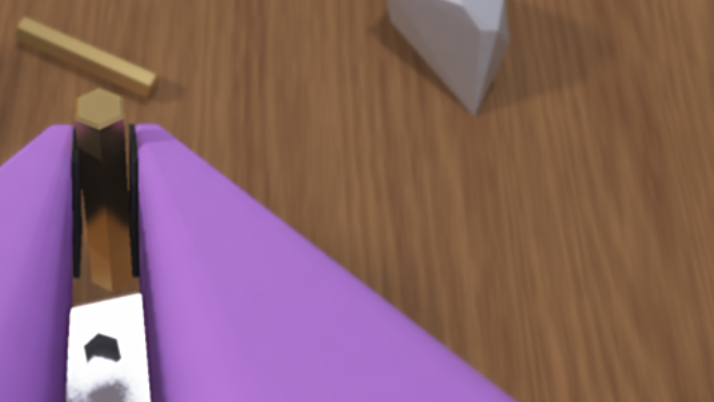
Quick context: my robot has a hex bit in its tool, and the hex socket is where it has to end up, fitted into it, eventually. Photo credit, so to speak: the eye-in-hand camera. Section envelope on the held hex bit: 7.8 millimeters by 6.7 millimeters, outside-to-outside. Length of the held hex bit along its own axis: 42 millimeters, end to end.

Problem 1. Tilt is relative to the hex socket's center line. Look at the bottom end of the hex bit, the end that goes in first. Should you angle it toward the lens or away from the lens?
away

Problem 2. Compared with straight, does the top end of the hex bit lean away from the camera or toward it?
away

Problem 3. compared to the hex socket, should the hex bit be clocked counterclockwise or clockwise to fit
counterclockwise

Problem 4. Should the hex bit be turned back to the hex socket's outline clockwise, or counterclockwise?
counterclockwise

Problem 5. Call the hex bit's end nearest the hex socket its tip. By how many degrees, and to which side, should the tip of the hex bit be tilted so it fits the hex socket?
2° to the left

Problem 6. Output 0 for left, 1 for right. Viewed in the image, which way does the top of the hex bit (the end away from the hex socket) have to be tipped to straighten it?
1

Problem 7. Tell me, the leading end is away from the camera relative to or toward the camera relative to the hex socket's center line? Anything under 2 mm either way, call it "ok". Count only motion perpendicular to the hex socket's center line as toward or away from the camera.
Away

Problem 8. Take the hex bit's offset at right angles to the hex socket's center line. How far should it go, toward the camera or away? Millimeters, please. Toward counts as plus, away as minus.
+3.4 mm

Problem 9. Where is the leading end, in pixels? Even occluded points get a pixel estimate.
(112, 273)

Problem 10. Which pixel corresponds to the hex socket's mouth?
(102, 352)

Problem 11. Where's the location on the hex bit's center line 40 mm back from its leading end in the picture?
(99, 116)

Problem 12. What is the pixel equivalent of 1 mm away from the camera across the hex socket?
5.0

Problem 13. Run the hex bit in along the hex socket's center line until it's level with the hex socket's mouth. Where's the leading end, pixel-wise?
(112, 335)
